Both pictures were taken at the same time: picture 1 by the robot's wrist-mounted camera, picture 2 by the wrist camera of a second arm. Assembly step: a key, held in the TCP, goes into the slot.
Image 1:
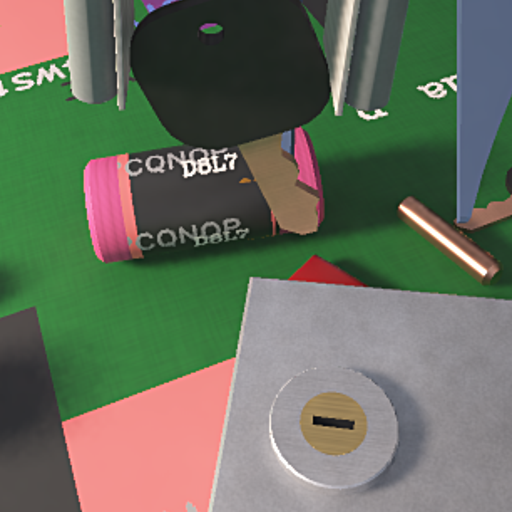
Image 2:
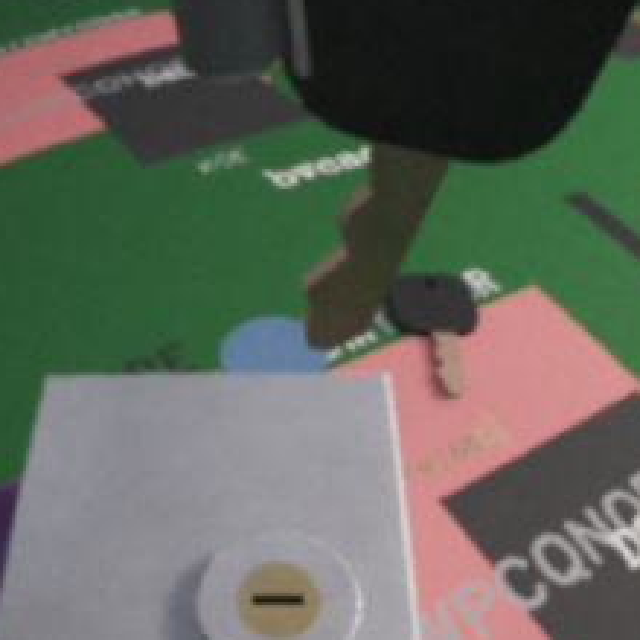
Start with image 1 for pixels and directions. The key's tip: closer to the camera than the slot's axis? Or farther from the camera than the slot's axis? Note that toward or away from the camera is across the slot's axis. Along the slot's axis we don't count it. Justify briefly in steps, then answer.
Image 1: leading end at (309,228), slot at (333,422)
Image 2: leading end at (318,344), slot at (278,600)
Let g be the gap along the axis, d the offset away from image 1's camera, and s the offset to the right in image 1
s ≈ -3.4 mm
In image 1 it looks 31.7 mm out along the axis: 0.49 g + 0.87 d + 0.01 s = 31.7
In image 2 it looks 26.9 mm out along the axis: 0.44 g - 0.89 d - 0.12 s = 26.9
Solving: g = 62.6 mm, d = 1.2 mm
Answer: farther
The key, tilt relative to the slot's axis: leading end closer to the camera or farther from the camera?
farther
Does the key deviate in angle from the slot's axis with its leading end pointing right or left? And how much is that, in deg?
right, 16 deg
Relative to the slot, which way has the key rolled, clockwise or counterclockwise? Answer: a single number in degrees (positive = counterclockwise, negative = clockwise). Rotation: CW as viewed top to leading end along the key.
10
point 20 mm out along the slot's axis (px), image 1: (332,370)
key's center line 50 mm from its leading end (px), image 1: (203,13)
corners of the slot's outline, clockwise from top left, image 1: (313,415), (354,420), (354,430), (312,424)
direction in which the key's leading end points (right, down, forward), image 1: [0.38, 0.74, 0.56]
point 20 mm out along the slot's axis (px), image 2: (280,541)
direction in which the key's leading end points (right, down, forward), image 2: [-0.27, 0.59, 0.77]
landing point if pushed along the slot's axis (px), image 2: (298,604)
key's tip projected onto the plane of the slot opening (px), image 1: (317,417)
